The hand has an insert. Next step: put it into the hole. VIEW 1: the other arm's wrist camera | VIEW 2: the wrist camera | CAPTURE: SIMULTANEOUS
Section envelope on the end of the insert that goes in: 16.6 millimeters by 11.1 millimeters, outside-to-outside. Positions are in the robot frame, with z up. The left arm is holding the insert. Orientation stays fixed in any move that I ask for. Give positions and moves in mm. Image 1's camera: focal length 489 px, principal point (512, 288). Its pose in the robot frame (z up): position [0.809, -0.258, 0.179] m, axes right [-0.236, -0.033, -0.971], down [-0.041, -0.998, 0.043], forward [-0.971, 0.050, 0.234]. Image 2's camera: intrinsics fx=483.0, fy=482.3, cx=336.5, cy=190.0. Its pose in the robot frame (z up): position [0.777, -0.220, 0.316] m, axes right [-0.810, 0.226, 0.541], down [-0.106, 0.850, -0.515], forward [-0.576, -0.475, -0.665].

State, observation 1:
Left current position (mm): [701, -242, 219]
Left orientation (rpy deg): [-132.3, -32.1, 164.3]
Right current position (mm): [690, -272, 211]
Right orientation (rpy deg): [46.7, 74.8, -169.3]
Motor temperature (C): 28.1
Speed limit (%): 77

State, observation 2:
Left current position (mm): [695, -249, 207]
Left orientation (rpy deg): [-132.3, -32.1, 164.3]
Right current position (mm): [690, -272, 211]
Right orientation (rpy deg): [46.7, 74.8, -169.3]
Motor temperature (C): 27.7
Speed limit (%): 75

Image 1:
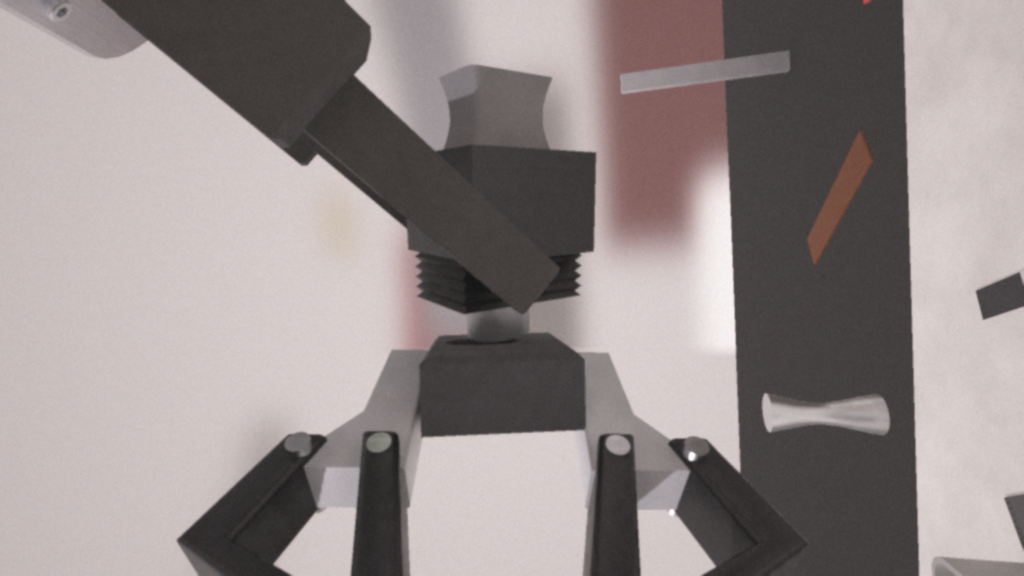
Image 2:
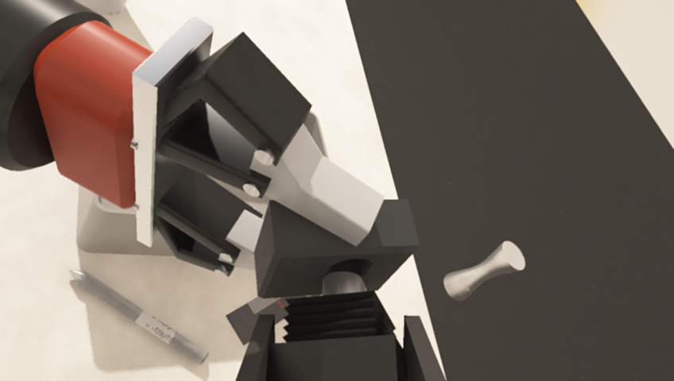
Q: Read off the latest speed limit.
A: 75%
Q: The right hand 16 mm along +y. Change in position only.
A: [0, 16, 0]
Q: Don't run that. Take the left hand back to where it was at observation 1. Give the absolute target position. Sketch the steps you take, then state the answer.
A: Now at [695, -249, 207]
Move by [6, 7, 12]
x: 695 + 6 = 701
y: -249 + 7 = -242
z: 207 + 12 = 219
Answer: [701, -242, 219]
